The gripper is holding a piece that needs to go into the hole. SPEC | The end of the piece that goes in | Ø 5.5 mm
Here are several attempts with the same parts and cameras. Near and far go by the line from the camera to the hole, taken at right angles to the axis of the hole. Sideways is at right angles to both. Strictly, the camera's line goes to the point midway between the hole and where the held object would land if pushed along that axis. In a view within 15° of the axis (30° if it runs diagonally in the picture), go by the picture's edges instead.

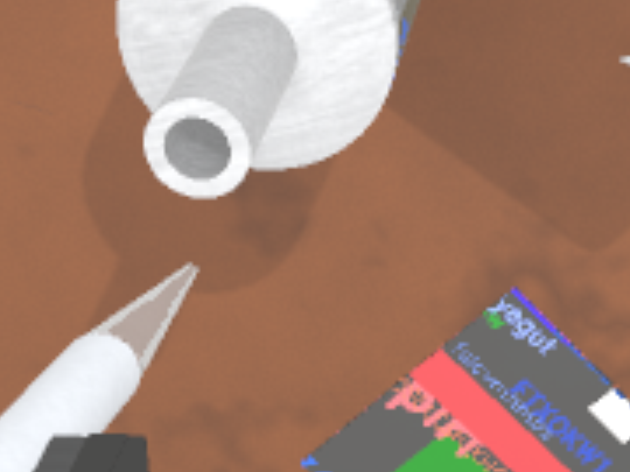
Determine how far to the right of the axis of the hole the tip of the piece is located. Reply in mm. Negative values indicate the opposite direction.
4.6

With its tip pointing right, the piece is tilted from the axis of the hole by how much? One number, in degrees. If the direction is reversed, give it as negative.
6

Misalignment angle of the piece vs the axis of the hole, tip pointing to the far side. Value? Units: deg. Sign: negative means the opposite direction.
9

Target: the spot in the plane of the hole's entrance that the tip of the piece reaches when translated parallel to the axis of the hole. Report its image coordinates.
[239, 169]

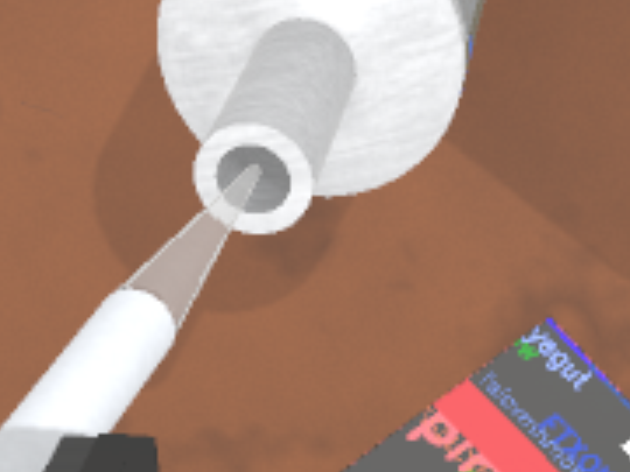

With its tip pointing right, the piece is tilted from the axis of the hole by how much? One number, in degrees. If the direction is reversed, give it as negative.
6

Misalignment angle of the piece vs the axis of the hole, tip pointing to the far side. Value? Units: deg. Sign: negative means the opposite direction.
-4

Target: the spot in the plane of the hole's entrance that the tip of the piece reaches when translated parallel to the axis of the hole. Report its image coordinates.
[261, 156]

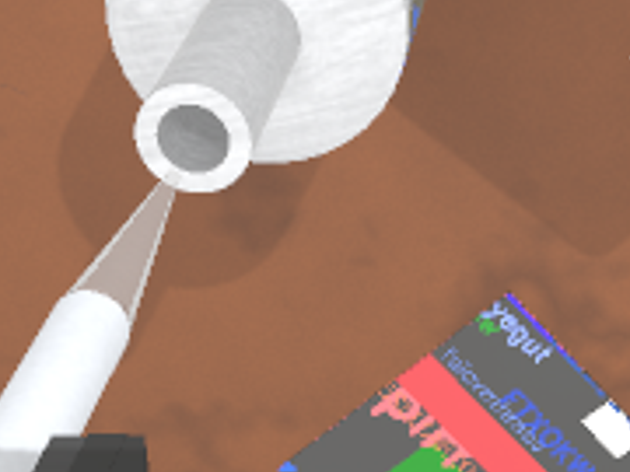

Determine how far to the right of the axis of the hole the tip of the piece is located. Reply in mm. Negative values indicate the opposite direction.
0.0

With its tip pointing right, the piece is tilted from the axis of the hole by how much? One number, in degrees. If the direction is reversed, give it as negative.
0

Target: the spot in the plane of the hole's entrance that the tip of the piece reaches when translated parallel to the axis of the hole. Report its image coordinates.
[193, 140]
